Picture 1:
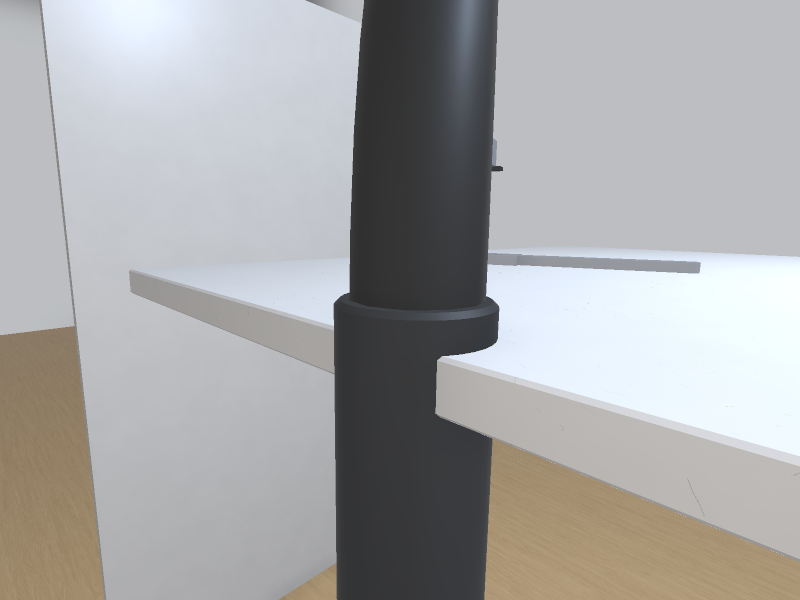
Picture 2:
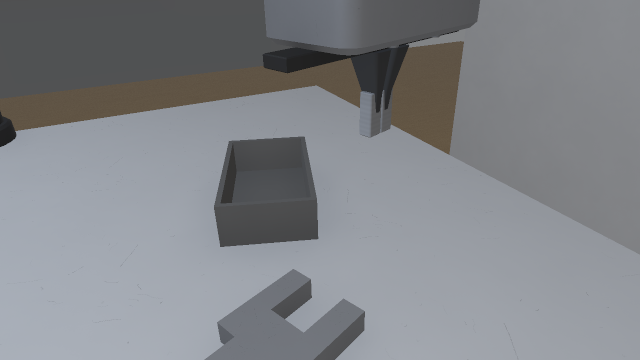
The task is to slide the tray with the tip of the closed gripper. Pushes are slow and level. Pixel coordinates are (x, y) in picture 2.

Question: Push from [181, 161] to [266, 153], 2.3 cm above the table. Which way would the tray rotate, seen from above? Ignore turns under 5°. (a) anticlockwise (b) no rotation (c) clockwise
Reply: c
